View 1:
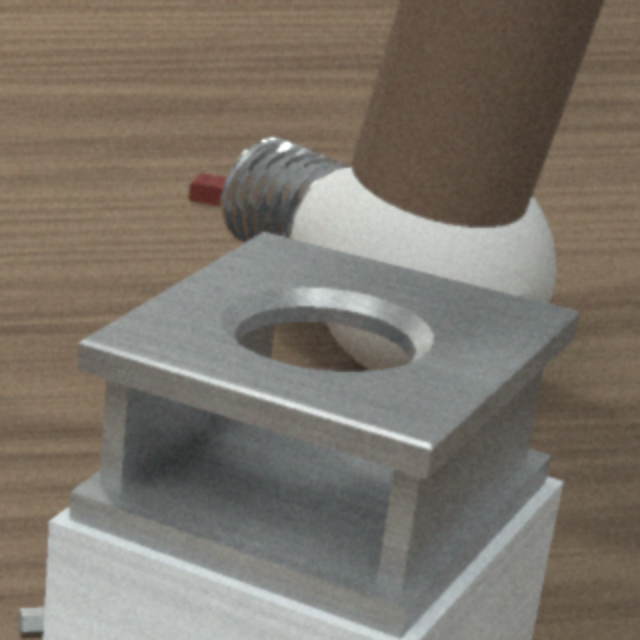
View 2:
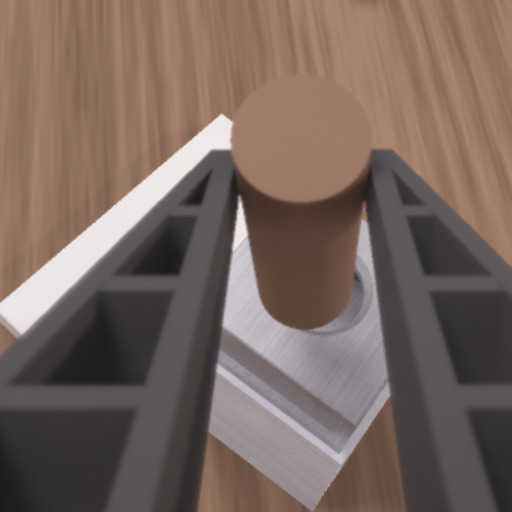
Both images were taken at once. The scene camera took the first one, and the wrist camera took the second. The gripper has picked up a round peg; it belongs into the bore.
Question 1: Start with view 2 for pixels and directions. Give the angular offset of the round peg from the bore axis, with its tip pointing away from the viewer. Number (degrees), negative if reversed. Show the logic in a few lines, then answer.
If it were straight, the round peg would be seen about 26° from end-on
It's seen about 17° from end-on
Its rear end leans 26 - 17 = 9° toward the viewer, so its tip points away from the viewer
Final answer: 9
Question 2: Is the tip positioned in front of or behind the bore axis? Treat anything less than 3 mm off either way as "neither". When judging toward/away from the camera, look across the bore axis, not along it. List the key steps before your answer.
View 2: tip at (304, 283), bore at (321, 285)
View 1: tip at (438, 184), bore at (326, 327)
Let g be the gap along the axis, d the offset away from view 2's camera, and s the offset to the right in view 2
s ≈ -3.6 mm
In view 2 it looks -0.6 mm out along the axis: 0.44 g + 0.9 d + 0.02 s = -0.6
In view 1 it looks 17.1 mm out along the axis: 0.92 g + 0.02 d + 0.39 s = 17.1
Solving: g = 20.3 mm, d = -10.5 mm
Final answer: in front
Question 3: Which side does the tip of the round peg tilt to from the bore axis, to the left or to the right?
right
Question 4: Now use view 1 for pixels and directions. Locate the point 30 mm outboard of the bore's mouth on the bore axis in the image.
(357, 81)
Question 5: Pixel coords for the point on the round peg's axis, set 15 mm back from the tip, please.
(481, 58)
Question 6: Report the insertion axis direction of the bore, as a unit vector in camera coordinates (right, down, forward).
[-0.03, 0.88, 0.47]
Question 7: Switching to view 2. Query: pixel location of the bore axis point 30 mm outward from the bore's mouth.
(340, 224)
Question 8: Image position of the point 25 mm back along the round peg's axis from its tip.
(303, 242)
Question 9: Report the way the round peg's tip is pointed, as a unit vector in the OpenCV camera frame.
[0.00, 0.42, 0.91]
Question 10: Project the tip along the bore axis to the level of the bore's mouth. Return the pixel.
(294, 320)
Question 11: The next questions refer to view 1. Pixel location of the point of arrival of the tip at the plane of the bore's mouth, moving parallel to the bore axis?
(413, 351)
